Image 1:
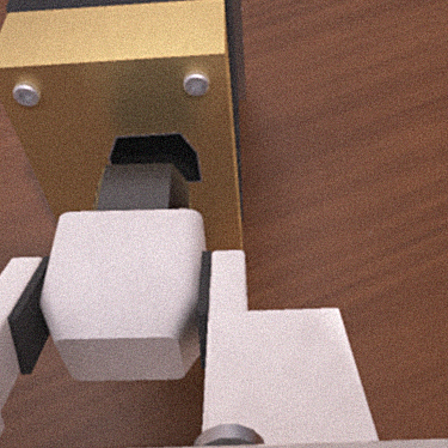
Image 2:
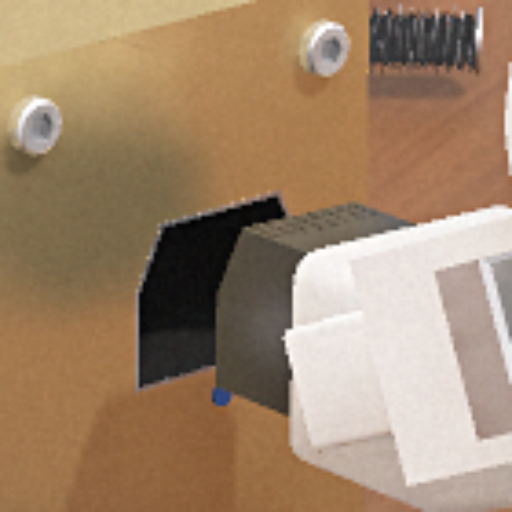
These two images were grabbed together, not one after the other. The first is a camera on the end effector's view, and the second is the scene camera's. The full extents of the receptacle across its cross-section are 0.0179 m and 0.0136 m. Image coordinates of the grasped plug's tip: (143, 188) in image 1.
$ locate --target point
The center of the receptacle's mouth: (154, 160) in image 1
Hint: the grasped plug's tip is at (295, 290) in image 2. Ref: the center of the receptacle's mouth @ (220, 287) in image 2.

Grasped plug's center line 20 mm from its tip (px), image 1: (133, 273)
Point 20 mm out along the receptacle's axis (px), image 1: (147, 236)
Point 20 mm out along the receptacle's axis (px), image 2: (377, 353)
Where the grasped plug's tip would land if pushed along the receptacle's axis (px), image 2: (213, 255)
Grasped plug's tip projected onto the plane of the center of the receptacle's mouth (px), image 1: (147, 149)
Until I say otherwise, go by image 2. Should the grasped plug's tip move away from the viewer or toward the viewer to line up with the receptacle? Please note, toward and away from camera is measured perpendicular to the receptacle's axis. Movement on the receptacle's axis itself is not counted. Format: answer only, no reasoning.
Away
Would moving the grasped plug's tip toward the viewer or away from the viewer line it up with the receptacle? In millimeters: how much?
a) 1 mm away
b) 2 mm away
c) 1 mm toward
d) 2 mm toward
b
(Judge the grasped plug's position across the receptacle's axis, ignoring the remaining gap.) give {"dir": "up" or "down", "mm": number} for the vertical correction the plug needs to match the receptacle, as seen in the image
{"dir": "down", "mm": 2}
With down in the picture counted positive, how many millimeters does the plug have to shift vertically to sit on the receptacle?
2 mm
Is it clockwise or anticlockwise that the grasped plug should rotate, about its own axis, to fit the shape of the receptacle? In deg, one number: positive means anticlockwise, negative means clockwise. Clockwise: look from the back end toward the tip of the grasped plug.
1.9
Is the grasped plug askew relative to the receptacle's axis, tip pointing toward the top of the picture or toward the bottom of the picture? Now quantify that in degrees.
0.8 degrees down
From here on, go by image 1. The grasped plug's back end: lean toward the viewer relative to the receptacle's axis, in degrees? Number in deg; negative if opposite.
1.0
